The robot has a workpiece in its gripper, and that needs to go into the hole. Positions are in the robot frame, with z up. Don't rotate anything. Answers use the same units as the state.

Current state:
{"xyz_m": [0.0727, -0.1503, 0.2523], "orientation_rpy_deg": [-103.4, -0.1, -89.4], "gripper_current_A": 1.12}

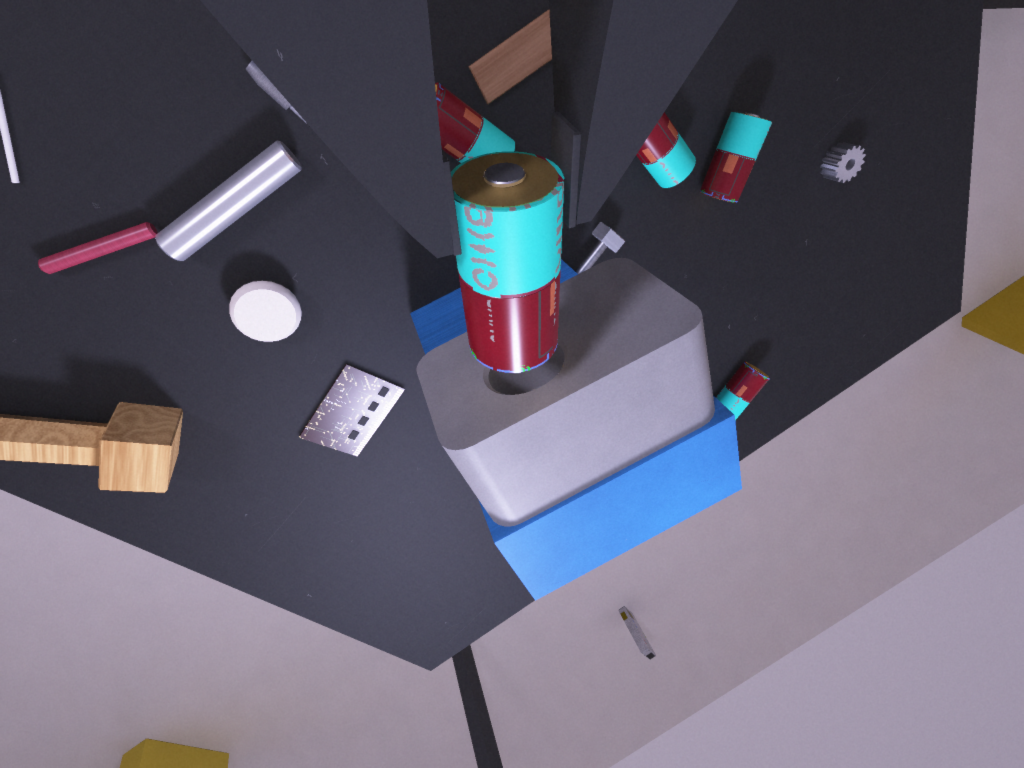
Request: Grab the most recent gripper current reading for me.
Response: 1.12 A
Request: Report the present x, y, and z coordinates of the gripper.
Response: [0.0727, -0.1503, 0.2523]
